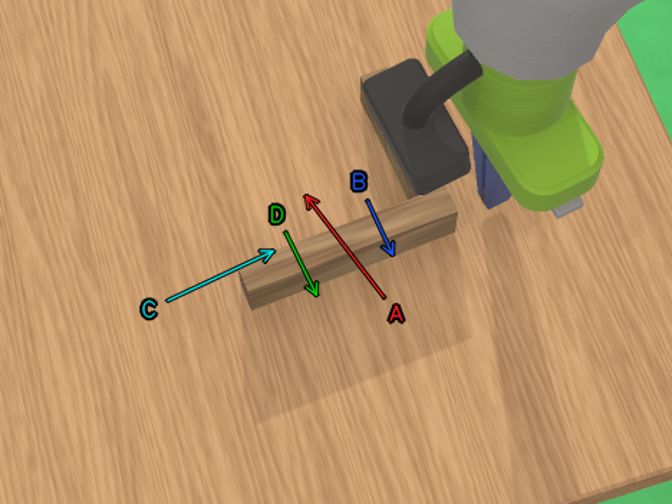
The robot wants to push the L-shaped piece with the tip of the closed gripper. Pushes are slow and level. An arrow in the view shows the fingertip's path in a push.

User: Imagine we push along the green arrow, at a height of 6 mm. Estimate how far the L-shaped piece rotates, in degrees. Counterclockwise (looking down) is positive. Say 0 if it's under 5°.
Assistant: 23
